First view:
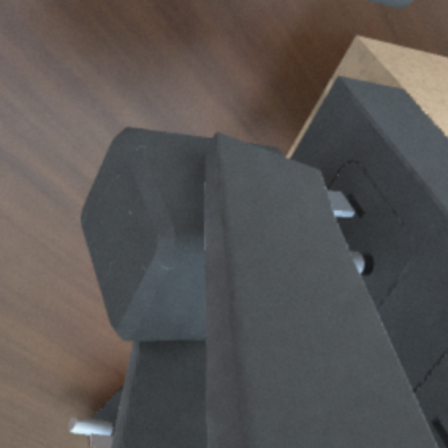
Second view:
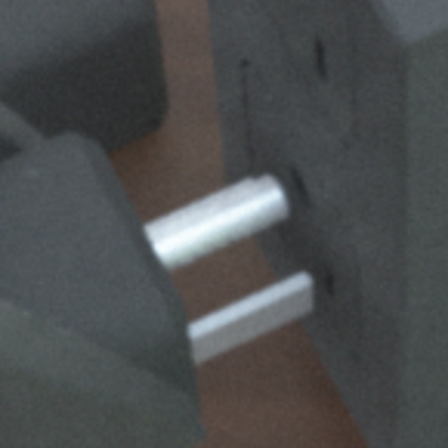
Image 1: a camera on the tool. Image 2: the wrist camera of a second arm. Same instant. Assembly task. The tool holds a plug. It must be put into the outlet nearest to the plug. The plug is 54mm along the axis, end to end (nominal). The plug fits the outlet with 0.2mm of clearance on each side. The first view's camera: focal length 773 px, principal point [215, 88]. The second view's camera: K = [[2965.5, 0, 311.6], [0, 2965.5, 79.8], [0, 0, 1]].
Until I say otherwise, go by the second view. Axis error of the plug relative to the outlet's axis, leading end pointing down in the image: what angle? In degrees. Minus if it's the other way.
0

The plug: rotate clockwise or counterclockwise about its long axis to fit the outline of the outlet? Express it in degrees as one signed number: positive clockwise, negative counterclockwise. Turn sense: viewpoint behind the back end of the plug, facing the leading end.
0

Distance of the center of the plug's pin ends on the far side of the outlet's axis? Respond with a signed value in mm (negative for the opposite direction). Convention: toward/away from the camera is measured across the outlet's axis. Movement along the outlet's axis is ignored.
0.0

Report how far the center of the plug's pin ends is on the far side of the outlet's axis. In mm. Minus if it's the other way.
0.0
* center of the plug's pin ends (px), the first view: [344, 242]
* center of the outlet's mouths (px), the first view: [352, 243]
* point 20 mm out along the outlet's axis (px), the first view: [277, 238]
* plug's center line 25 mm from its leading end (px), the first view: [247, 236]
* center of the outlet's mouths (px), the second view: [301, 212]
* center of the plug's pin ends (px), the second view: [283, 220]
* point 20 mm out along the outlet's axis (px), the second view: [130, 289]
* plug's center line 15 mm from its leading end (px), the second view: [155, 279]
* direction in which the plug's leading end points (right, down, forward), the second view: [0.89, -0.40, 0.21]
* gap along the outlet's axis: 2.2 mm
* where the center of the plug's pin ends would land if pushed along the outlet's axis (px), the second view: [301, 212]
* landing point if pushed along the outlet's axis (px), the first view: [352, 243]

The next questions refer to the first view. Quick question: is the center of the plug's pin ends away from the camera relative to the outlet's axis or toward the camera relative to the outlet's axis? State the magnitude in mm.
0.0 mm

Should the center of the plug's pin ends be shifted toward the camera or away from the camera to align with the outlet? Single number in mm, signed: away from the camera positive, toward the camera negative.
0.0
